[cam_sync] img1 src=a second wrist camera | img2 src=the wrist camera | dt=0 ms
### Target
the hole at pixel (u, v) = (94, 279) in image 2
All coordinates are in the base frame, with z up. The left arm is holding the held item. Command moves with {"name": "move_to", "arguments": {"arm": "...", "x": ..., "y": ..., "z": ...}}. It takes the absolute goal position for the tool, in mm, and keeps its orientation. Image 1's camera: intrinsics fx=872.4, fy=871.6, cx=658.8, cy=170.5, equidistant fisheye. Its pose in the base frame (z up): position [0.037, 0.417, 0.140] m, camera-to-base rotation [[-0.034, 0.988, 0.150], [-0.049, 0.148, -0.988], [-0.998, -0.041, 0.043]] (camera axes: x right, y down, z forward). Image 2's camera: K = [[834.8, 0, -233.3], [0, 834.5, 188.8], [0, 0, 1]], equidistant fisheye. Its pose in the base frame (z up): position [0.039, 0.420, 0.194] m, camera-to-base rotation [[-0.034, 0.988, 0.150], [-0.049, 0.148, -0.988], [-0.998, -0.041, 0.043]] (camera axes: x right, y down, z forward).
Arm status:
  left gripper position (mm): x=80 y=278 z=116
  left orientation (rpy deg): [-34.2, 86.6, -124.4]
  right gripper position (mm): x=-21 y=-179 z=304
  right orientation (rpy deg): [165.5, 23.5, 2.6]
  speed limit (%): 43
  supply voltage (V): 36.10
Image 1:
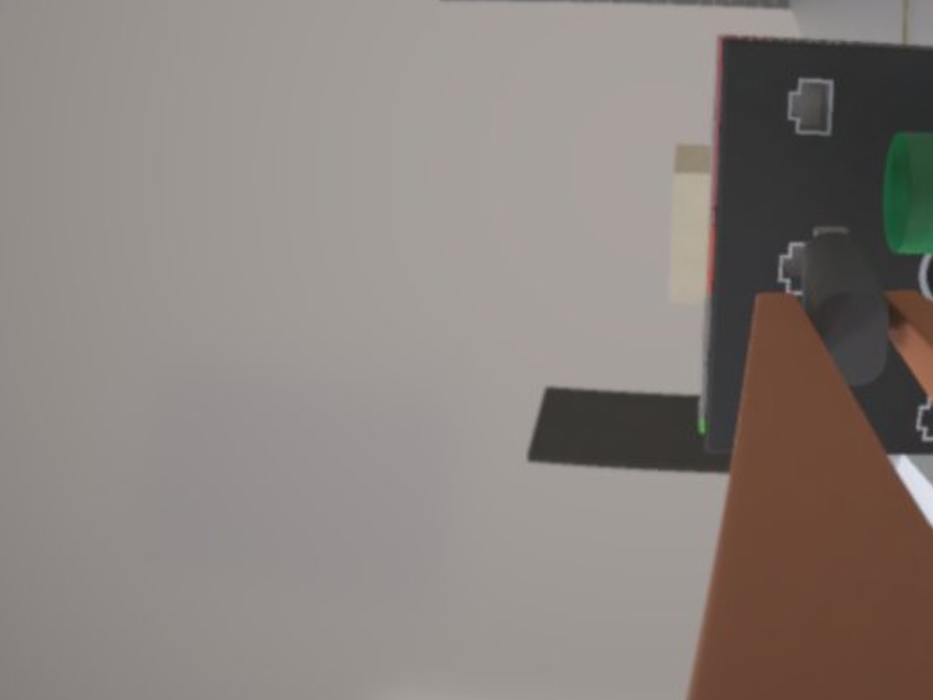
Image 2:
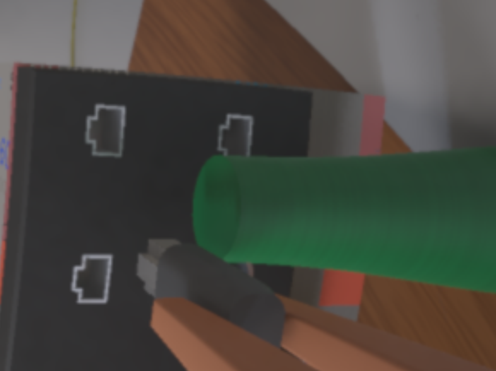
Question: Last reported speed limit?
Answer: 43%

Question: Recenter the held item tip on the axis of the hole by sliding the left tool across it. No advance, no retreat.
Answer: {"name": "move_to", "arguments": {"arm": "left", "x": 95, "y": 278, "z": 115}}

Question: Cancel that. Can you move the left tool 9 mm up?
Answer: {"name": "move_to", "arguments": {"arm": "left", "x": 80, "y": 278, "z": 125}}
